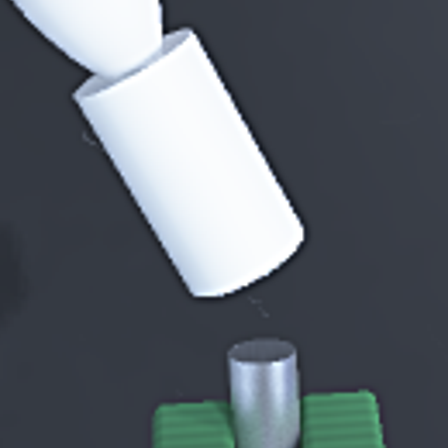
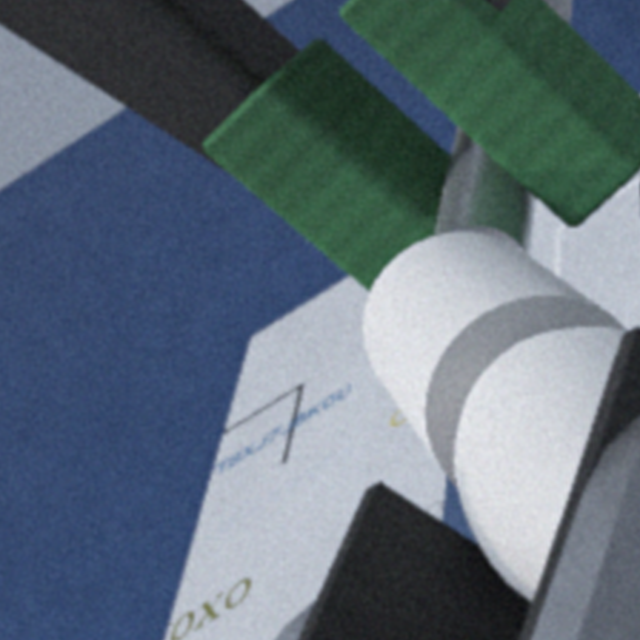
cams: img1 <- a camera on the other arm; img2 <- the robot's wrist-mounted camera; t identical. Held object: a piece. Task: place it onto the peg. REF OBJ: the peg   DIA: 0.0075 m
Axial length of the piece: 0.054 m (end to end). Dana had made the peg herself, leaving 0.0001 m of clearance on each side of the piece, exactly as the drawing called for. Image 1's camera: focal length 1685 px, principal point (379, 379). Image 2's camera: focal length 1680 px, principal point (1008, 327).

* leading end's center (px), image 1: (248, 262)
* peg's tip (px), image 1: (261, 351)
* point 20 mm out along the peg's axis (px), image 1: (250, 174)
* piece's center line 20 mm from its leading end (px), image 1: (153, 99)
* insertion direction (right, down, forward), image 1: [0.04, 0.93, 0.38]
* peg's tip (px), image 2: (478, 268)
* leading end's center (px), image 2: (462, 323)
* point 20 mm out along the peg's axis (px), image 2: (455, 412)
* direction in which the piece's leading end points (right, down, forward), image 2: [-0.48, -0.21, 0.85]
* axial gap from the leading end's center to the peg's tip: 11 mm
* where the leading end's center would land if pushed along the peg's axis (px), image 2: (474, 252)
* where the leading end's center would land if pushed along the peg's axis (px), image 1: (254, 355)
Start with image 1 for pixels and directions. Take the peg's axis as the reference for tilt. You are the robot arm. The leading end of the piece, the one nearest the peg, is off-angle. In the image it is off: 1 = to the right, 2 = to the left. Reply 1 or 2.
1
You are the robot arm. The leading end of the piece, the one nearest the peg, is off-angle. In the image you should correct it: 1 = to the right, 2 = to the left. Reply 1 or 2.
2
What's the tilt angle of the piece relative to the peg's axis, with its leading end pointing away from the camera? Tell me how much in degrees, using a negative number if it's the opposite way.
1
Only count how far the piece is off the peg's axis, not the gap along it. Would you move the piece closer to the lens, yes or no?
No
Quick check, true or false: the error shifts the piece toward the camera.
True
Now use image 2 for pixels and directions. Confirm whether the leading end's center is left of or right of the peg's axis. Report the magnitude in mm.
0 mm
